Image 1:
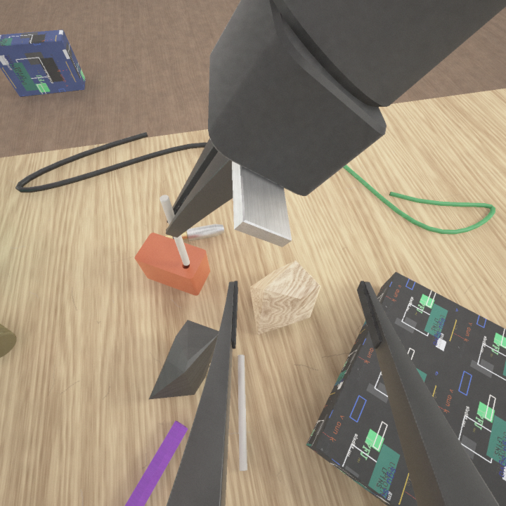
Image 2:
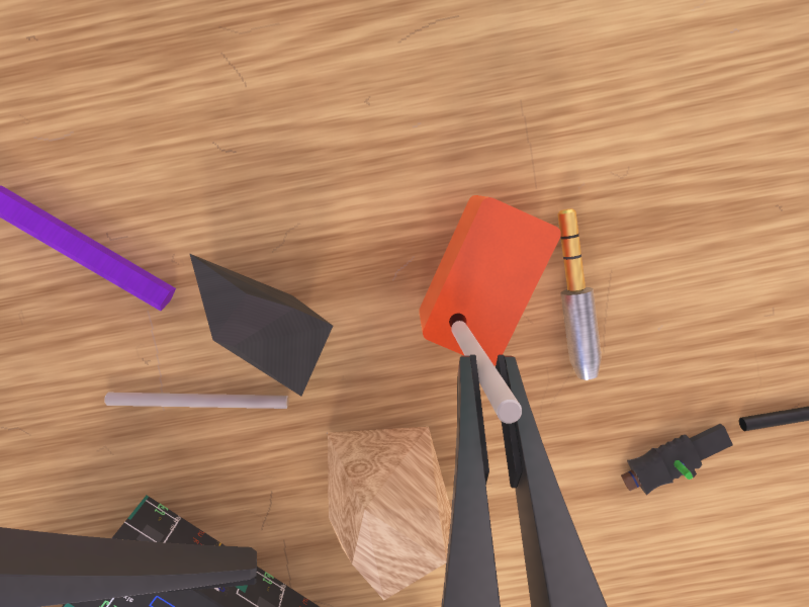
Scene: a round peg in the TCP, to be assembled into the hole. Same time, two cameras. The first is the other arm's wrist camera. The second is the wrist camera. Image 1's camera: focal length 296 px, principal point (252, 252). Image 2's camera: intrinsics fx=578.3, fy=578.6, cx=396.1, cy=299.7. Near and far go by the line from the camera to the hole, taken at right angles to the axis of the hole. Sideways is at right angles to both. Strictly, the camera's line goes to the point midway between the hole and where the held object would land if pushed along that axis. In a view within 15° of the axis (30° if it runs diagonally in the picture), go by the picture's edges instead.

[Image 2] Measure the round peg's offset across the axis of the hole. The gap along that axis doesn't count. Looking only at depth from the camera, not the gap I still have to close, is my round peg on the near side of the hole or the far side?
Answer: It's on the far side.
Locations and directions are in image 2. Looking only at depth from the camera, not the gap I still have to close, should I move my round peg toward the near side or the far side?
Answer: Toward the near side.
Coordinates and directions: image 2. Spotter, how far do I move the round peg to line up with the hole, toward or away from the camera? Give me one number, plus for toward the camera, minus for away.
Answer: +1.1 mm
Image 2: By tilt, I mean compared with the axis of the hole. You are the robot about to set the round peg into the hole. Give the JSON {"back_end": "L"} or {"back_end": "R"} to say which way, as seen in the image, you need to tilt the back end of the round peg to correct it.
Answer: {"back_end": "L"}
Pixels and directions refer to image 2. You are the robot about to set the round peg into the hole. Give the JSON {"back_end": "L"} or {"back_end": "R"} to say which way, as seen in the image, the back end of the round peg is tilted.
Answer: {"back_end": "R"}
